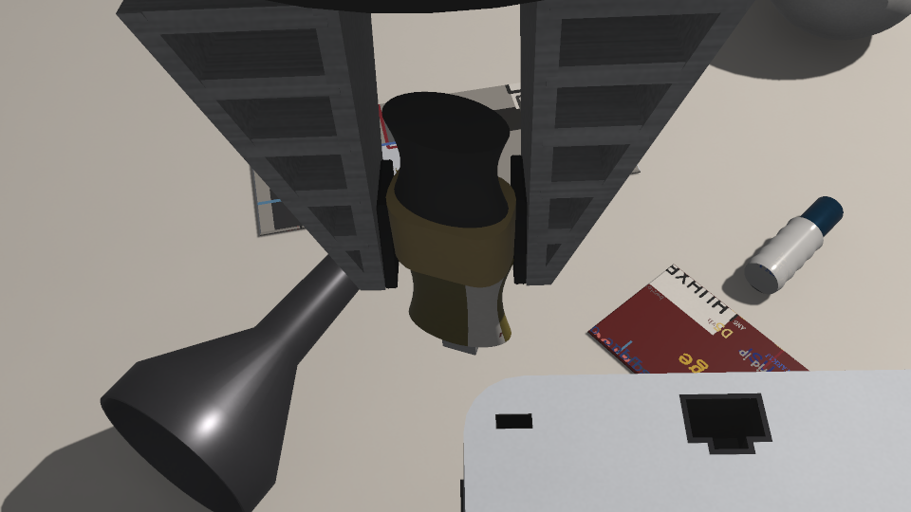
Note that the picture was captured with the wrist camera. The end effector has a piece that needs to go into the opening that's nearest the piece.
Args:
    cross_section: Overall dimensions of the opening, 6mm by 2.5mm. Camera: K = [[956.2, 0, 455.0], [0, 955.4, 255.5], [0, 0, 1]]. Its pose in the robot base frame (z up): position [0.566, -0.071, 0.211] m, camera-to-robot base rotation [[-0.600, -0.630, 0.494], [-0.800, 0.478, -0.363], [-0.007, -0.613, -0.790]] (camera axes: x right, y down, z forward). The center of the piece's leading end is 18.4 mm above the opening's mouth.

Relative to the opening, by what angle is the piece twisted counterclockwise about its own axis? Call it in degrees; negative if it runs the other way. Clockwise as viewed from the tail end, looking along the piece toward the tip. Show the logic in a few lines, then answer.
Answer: Across its tip, its midline runs from [444, 340] to [477, 350]
Matched to the opening, that would run from [443, 346] to [478, 345]
So it's rolled about 19° clockwise
=> -19

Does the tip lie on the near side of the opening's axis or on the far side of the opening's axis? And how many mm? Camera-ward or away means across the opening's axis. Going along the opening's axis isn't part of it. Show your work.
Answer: Tip at [461, 345], opening at [514, 421]
Gap along the axis ≈ 18.4 mm
Pushed straight in, it lands at [461, 402]
Its miss has a component of 16.3 px to the far side
Scale that way ≈ 5.14 px/mm
Offset = 16.3 / 5.14 = 3.2 mm
=> 3.2 mm to the far side

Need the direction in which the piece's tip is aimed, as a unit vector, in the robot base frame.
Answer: [0.08, -0.10, -0.99]

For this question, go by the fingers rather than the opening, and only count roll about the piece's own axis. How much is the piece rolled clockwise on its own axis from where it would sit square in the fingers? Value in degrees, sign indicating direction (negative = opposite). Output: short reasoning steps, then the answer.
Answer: Across its tip, its midline runs from [444, 340] to [477, 350]
Square in the fingers, that would run from [443, 346] to [478, 345]
So it's rolled about 19° clockwise
=> 19

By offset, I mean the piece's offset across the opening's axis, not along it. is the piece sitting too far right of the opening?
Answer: no

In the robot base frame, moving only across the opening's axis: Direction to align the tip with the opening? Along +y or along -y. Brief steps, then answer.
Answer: Move right ≈ 9.2 mm, along [-0.64, -0.77, 0.00]
Move to the far side ≈ -3.2 mm, along [0.77, -0.64, 0.00]
y: 9.2 × -0.77 + -3.2 × -0.64 = -5.0 mm
=> -y

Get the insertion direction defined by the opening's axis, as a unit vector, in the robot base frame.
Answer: [0.00, 0.00, -1.00]

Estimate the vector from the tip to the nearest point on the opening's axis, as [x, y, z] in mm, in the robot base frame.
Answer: [-8.3, -5.0, 0.0]

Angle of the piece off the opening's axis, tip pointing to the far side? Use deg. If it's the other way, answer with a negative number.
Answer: 7

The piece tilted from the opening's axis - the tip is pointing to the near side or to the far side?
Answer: Far side

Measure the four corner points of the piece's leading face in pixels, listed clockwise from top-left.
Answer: [446, 335], [479, 344], [475, 355], [442, 346]

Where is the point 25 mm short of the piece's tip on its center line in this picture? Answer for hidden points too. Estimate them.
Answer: [455, 266]

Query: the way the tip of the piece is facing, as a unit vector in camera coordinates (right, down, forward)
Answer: [0.04, 0.51, 0.86]
